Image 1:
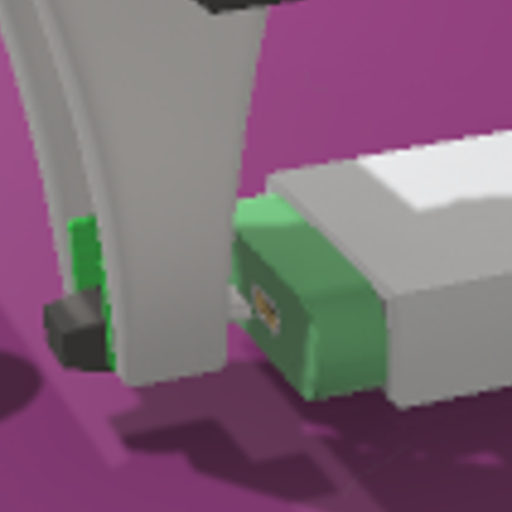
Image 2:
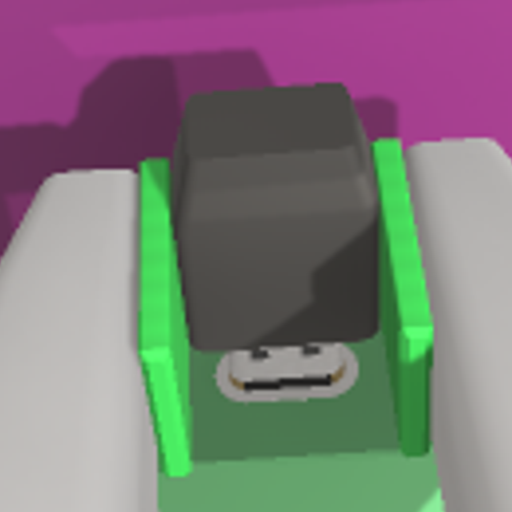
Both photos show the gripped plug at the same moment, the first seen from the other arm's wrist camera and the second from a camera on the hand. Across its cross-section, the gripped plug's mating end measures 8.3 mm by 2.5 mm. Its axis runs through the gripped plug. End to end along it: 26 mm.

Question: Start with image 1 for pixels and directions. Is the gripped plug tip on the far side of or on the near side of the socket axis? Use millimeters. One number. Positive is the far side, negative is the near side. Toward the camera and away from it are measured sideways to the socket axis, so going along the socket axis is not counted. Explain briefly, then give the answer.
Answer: Image 1: tip at (242, 302), socket at (265, 309)
Image 2: tip at (285, 365), socket at (286, 371)
Let g be the gap along the axis, d the offset away from image 1's camera, and s the offset downward in image 1
s ≈ -1.5 mm
In image 1 it looks 2.8 mm out along the axis: 0.96 g + 0.28 d = 2.8
In image 2 it looks 0.0 mm across the axis (right is positive): 0.92 d - 0.4 s = 0.0
Solving: g = 3.1 mm, d = -0.7 mm
So: -0.7

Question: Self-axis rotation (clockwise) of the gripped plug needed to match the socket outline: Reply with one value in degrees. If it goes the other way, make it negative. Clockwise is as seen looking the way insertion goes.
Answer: 1

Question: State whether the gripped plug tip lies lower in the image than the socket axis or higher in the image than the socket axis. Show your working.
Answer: Tip at (242, 302), socket at (265, 309)
Gap along the axis ≈ 3.1 mm
Pushed straight in, it lands at (265, 298)
Its miss has a component of 11.1 px toward the top of the picture
Scale that way ≈ 7.6 px/mm
Offset = 11.1 / 7.6 = 1.5 mm
So: Higher
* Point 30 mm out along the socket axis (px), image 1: (46, 352)
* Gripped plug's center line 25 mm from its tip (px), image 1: (58, 336)
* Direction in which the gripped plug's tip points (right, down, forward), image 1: [0.94, -0.19, 0.27]
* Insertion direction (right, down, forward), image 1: [0.94, -0.20, 0.28]
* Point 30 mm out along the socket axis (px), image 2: (262, 86)
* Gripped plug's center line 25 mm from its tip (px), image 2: (269, 127)
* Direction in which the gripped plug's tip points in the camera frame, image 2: [0.05, 0.77, 0.64]
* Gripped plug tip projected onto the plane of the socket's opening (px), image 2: (287, 390)

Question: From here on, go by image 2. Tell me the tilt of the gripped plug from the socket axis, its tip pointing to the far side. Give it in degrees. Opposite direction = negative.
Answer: 0

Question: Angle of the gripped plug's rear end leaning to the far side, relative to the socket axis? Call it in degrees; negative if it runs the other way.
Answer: 0
